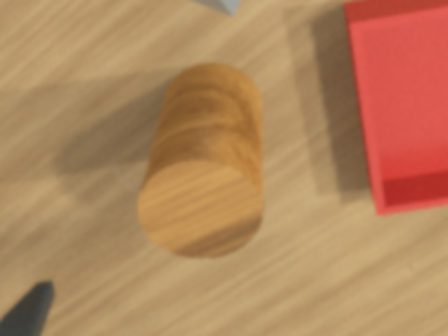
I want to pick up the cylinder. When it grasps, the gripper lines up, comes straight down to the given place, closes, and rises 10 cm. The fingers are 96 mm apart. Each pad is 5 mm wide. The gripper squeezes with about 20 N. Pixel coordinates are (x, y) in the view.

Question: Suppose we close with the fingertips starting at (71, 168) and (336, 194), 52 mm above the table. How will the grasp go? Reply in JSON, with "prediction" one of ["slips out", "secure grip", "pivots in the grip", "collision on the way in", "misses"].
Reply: {"prediction": "secure grip"}
